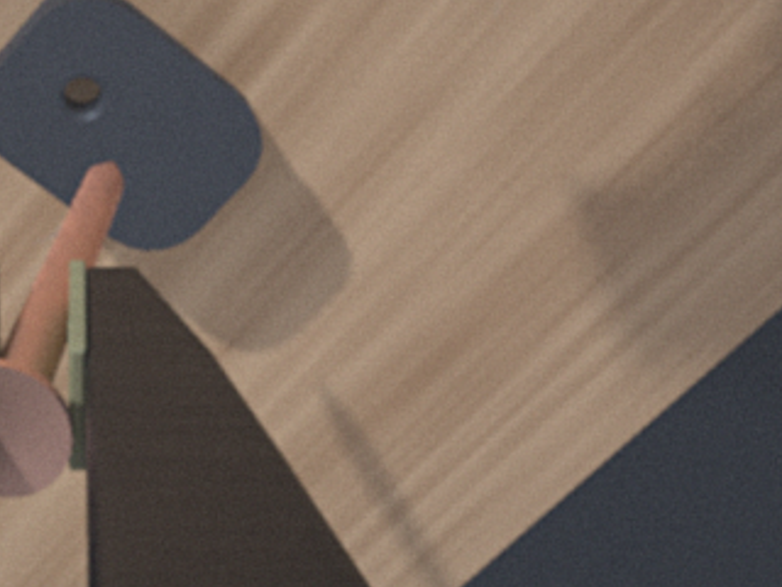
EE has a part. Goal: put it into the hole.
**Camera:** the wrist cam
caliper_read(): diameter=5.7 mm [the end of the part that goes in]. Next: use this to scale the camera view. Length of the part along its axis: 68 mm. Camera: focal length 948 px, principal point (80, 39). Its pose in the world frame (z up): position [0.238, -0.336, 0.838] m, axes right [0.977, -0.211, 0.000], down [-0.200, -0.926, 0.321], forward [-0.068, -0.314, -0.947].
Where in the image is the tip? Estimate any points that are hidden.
(112, 163)

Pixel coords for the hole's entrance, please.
(82, 98)

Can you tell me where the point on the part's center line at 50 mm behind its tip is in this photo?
(44, 325)

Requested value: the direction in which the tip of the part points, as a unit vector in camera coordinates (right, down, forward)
[0.17, -0.21, 0.96]

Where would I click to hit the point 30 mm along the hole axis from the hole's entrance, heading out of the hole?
(82, 177)

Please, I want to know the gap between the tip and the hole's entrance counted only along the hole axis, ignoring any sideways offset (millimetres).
21 mm

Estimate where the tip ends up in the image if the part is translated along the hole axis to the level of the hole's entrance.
(108, 109)

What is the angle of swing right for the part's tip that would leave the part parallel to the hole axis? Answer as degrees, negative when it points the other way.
-10

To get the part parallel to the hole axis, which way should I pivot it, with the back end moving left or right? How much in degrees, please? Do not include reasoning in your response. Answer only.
Right, 10°

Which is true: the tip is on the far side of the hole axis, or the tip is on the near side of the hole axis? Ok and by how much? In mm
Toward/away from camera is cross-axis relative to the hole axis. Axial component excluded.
Far side, 2 mm

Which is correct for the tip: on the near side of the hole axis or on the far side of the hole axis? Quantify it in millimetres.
Far side, 2 mm

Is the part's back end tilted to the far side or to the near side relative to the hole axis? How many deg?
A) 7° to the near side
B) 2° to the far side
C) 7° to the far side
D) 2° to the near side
A

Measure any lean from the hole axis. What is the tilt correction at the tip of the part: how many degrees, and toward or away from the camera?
7° toward the camera

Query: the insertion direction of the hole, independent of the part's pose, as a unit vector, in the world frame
[0.00, 0.00, -1.00]

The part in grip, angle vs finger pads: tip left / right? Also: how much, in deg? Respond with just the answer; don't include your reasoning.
Right, 10°

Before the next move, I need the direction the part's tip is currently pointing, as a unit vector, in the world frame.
[0.15, -0.15, -0.98]

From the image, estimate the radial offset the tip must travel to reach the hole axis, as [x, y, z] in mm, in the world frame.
[-4.0, 3.1, 0.0]
